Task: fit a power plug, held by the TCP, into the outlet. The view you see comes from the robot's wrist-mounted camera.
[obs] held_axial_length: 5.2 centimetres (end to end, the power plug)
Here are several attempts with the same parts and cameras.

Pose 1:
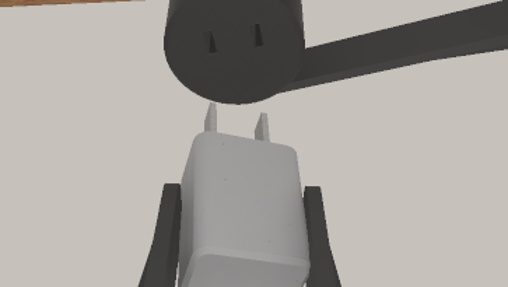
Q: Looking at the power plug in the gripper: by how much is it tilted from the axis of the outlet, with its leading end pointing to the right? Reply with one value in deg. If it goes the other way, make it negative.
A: -3
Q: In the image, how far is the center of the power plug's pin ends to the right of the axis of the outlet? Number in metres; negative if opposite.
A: 0.0012
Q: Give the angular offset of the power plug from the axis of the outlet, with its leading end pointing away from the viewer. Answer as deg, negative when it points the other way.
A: 1
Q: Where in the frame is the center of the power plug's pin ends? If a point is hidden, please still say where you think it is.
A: (235, 116)
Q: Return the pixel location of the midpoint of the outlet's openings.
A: (233, 39)
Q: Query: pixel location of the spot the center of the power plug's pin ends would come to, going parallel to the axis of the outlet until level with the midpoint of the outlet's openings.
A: (237, 53)

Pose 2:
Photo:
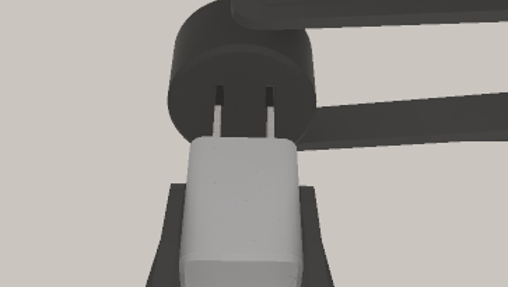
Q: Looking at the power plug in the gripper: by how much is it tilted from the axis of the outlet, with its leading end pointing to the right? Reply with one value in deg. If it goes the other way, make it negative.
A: 0
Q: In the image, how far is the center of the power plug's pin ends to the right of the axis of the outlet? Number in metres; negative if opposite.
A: 0.0000
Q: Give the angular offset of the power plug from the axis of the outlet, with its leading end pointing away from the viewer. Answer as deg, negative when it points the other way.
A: 0
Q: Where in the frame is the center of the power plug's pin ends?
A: (244, 115)
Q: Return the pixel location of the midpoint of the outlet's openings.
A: (244, 97)
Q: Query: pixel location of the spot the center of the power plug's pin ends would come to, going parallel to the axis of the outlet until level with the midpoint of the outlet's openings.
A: (244, 97)

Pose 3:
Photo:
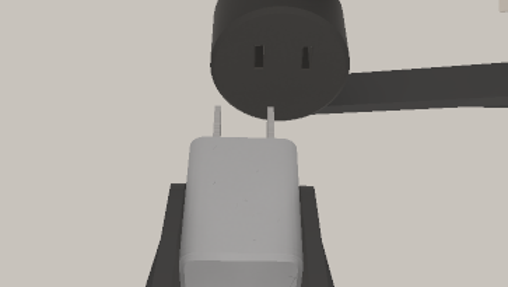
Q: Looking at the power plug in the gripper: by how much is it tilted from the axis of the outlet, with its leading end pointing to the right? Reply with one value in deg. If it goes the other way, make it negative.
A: 0
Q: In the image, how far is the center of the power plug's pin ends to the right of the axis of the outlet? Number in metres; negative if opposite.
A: -0.0101
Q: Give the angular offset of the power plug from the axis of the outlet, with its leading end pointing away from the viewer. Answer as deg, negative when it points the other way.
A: 0
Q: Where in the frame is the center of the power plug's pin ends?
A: (244, 115)
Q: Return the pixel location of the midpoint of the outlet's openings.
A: (283, 58)
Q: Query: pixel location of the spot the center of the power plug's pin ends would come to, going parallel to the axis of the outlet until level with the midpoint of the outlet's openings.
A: (245, 57)

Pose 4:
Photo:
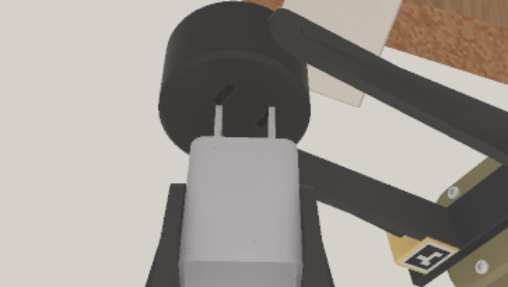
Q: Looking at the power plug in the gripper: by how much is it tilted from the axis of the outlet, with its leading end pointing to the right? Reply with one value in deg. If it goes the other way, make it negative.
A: 0
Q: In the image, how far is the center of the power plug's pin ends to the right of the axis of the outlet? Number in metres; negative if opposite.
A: 0.0000
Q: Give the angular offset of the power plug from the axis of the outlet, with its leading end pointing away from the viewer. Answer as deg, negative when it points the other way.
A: 0
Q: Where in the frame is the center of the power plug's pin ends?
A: (245, 115)
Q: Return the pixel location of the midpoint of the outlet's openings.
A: (245, 107)
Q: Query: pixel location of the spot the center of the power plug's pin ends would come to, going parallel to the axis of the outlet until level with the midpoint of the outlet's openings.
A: (245, 107)

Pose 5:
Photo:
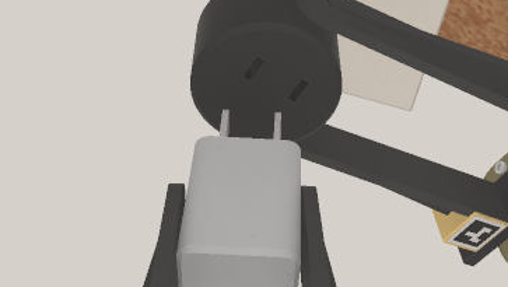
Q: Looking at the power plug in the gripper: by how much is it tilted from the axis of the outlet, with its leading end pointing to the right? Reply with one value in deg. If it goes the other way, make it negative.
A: 2
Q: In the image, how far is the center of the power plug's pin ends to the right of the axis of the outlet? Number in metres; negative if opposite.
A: -0.0059
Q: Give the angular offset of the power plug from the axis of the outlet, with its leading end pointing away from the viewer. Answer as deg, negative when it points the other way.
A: 2
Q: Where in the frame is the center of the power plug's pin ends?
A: (251, 120)
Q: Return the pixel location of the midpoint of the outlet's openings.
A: (276, 80)
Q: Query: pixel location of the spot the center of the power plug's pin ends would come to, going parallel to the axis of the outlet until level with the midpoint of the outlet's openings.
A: (252, 102)

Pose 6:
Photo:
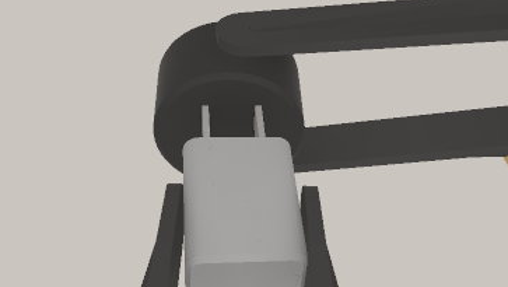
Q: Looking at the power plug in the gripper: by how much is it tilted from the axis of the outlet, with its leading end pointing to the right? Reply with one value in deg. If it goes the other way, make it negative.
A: -3
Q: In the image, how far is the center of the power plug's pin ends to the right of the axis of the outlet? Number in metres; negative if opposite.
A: 0.0000
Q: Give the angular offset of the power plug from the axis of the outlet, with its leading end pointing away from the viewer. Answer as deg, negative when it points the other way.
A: 0
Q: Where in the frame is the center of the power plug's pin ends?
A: (231, 114)
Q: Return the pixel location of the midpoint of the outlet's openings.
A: (231, 124)
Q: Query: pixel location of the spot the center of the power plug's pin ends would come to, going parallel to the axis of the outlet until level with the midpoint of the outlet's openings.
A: (231, 113)

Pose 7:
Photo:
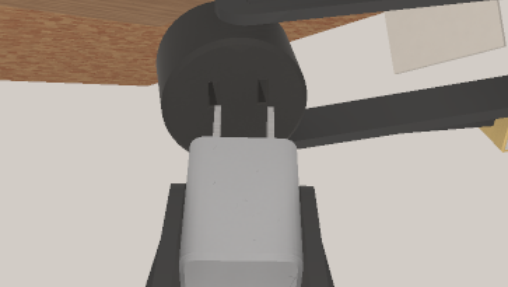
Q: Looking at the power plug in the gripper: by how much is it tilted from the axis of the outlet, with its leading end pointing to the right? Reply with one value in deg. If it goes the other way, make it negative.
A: 10
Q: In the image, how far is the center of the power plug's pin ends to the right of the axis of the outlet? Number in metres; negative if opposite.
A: 0.0000
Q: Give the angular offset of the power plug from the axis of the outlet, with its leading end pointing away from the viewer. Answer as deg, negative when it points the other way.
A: -4
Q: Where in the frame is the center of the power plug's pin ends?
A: (244, 115)
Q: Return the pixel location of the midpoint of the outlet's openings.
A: (238, 93)
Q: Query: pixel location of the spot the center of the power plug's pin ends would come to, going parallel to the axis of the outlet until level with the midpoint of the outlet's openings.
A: (238, 93)

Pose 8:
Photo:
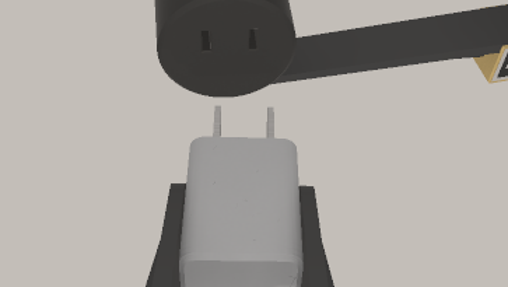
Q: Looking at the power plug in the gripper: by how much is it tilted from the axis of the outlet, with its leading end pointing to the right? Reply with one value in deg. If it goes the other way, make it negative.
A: 6
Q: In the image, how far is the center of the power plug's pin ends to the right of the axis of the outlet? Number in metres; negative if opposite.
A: 0.0011
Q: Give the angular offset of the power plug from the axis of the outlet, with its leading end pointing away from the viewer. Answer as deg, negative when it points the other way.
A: 9
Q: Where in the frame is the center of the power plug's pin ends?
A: (244, 115)
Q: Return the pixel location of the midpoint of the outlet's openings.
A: (230, 41)
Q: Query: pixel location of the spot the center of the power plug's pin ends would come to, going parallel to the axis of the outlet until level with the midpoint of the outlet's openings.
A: (233, 36)
